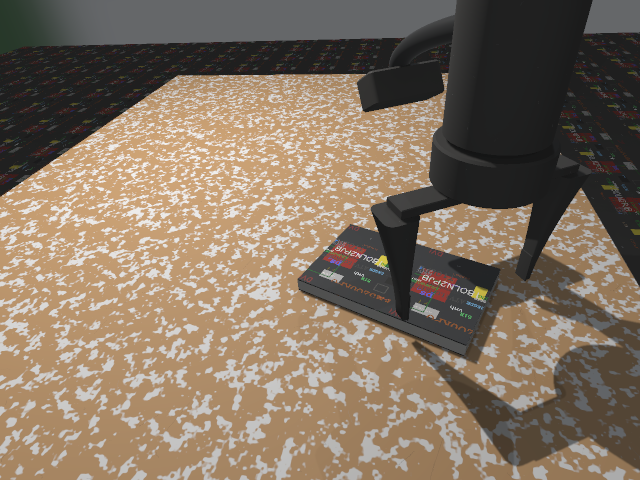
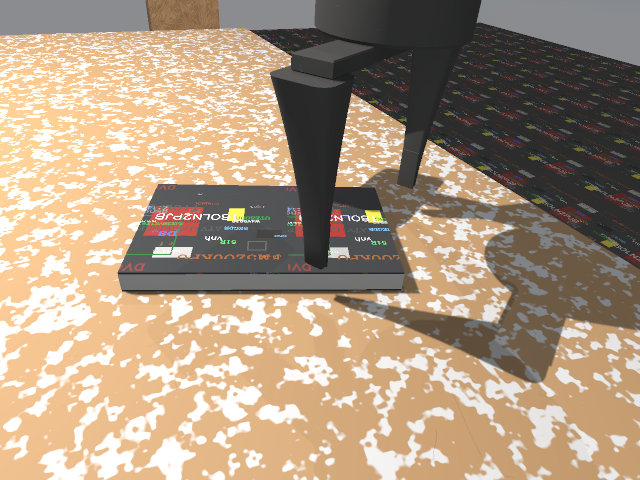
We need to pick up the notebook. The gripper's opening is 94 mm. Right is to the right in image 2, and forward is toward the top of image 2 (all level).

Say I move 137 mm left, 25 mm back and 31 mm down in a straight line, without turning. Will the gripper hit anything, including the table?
Yes.
